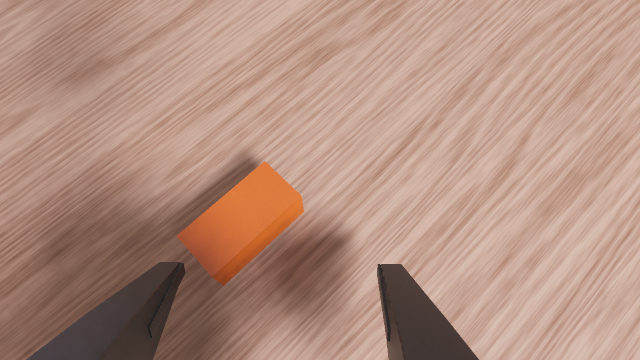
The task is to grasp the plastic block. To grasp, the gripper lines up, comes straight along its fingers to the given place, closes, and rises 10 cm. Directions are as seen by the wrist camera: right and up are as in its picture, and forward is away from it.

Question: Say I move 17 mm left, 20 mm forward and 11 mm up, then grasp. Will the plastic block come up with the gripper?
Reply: Yes.
